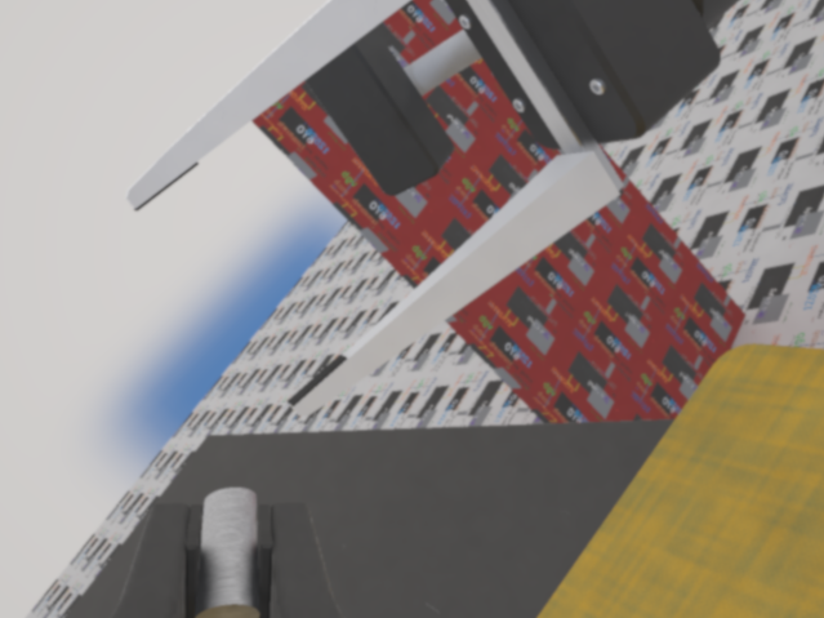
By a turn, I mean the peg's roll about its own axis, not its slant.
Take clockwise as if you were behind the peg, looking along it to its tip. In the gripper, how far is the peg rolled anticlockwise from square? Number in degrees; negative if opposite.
7
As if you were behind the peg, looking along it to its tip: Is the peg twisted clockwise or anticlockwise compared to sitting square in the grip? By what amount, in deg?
7° anticlockwise
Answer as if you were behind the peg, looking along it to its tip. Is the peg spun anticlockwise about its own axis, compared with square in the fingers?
yes
